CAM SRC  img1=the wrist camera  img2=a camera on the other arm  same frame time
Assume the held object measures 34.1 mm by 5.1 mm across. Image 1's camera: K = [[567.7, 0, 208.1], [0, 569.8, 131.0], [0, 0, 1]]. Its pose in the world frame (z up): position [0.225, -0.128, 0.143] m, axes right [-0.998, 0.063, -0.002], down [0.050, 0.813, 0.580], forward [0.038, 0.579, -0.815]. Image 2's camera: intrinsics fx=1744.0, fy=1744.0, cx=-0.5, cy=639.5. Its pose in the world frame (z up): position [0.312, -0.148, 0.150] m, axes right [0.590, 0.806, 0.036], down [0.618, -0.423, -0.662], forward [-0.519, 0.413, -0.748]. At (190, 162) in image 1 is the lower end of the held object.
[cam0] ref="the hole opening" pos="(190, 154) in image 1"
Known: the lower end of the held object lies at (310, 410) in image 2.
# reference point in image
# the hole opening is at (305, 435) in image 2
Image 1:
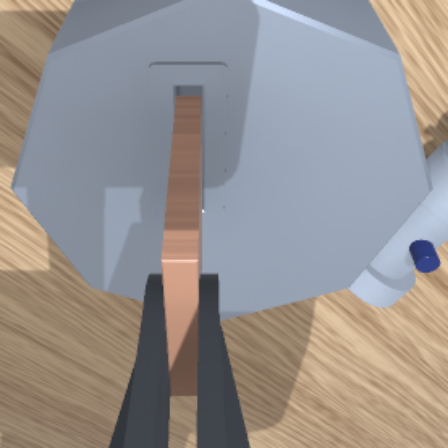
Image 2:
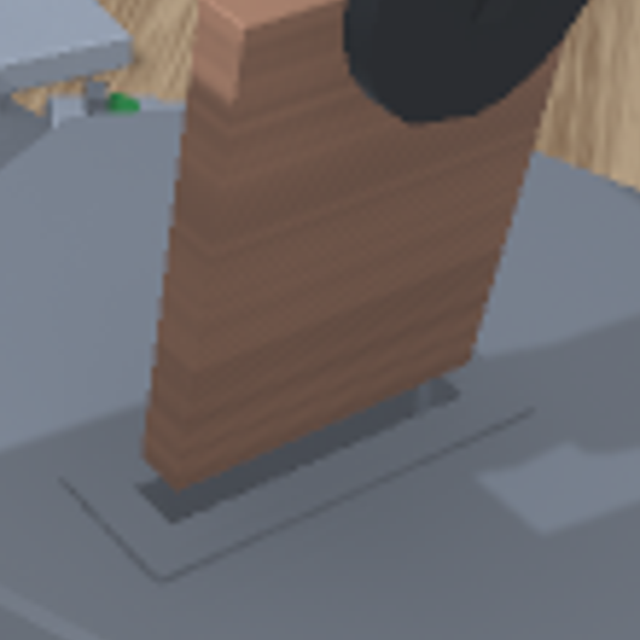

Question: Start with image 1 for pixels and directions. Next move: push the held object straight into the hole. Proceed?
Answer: Yes. It's lined up and straight, so push it straight in.
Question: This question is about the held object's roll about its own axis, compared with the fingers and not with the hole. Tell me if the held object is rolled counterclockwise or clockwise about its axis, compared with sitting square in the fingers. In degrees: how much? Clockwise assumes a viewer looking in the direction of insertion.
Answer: 0 degrees
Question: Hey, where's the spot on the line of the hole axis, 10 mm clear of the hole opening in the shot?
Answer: (188, 183)
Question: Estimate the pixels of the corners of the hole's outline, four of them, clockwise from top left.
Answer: (175, 87), (201, 87), (202, 211), (180, 211)
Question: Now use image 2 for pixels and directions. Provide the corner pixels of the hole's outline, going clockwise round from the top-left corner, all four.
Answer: (135, 483), (426, 358), (464, 390), (172, 520)
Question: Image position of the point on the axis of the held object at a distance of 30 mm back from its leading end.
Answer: (374, 116)
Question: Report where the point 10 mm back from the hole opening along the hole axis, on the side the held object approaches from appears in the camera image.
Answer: (324, 349)
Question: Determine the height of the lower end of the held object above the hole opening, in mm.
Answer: 3 mm
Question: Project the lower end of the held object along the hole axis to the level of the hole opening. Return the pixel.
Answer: (304, 434)
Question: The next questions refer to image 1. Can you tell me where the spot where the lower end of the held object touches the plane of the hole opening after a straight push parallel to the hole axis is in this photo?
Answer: (190, 154)
